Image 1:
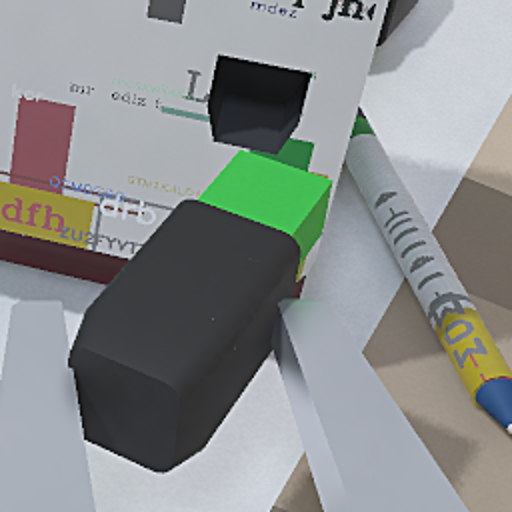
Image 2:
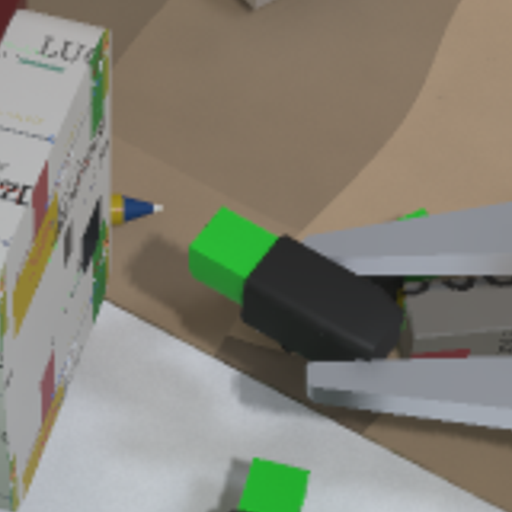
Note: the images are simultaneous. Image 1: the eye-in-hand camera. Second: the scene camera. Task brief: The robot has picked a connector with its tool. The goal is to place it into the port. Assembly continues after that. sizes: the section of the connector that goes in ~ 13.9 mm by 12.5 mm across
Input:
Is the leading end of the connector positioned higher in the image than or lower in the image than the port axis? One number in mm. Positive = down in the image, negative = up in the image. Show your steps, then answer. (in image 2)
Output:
Tip at (204, 244), port at (91, 238)
Gap along the axis ≈ 23.3 mm
Pushed straight in, it lands at (99, 218)
Its miss has a component of 21.0 px up in the image
Scale that way ≈ 4.72 px/mm
Offset = 21.0 / 4.72 = 4.4 mm
=> -4.4

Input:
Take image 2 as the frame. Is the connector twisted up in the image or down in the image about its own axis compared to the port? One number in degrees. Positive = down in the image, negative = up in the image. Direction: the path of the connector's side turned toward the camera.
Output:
4

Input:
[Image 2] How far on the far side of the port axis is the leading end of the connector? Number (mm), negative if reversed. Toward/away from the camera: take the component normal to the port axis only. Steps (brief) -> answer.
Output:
Image 2: tip at (204, 244), port at (91, 238)
Image 1: tip at (279, 206), port at (254, 106)
Let g be the gap along the axis, d the offset away from image 2's camera, and s the offset downward in image 2
s ≈ -4.5 mm
In image 2 it looks 23.5 mm out along the axis: 0.98 g + 0.2 d = 23.5
In image 1 it looks 12.3 mm out along the axis: 0.52 g + 0.69 d + 0.5 s = 12.3
Solving: g = 23.3 mm, d = 3.6 mm
=> 3.6

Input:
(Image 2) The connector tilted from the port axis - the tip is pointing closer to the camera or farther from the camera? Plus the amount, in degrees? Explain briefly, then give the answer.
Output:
If it were straight, the connector would be seen about 82° from end-on
It's seen about 73° from end-on
Its back end leans 82 - 73 = 9° closer to the camera, so its tip points farther from the camera
=> Farther, 9°
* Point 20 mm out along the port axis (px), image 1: (239, 184)
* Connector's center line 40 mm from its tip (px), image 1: (139, 385)
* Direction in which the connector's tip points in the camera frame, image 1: [0.56, -0.48, 0.68]
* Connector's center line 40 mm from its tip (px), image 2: (365, 336)
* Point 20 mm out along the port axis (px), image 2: (181, 260)
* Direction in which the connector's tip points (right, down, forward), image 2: [-0.83, -0.48, 0.28]
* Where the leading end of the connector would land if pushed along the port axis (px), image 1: (293, 114)
